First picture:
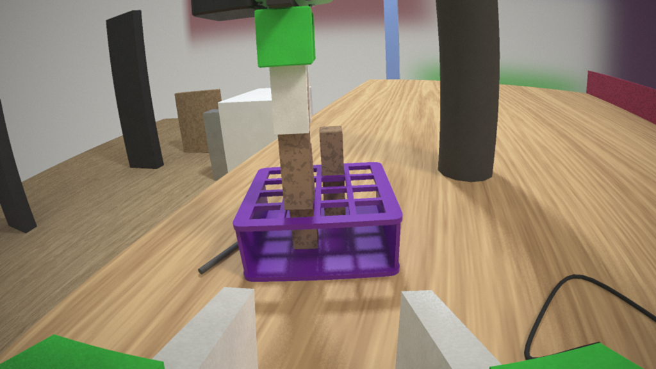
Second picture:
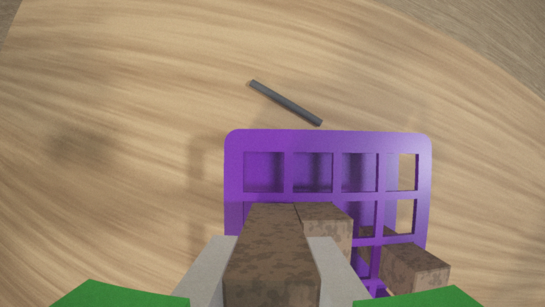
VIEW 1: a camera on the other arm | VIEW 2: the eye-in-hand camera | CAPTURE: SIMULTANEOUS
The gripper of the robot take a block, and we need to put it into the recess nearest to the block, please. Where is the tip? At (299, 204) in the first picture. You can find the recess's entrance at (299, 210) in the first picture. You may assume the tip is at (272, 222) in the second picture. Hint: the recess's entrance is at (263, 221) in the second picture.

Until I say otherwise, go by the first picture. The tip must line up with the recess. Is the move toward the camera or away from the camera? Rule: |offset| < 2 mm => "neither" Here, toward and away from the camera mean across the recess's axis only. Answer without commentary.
Toward
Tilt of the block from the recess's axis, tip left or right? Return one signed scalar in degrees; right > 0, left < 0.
-1
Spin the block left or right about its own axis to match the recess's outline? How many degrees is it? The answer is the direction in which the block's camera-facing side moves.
0°
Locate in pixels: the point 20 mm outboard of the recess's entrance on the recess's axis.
(297, 186)
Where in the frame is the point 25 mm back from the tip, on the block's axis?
(297, 173)
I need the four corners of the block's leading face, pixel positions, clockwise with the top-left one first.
(288, 199), (312, 198), (311, 209), (286, 210)
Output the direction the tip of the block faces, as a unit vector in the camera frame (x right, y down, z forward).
[0.04, 0.92, 0.39]
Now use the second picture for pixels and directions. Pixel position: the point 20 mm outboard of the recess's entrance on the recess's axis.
(261, 231)
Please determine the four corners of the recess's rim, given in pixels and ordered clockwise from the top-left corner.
(242, 201), (283, 201), (282, 240), (243, 239)
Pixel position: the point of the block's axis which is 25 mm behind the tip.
(272, 236)
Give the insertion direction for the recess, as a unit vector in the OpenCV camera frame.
[0.00, 0.01, 1.00]
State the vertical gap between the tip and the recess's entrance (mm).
2.7
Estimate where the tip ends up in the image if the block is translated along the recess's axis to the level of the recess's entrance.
(272, 220)
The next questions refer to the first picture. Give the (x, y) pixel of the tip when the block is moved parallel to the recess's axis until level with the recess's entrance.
(299, 207)
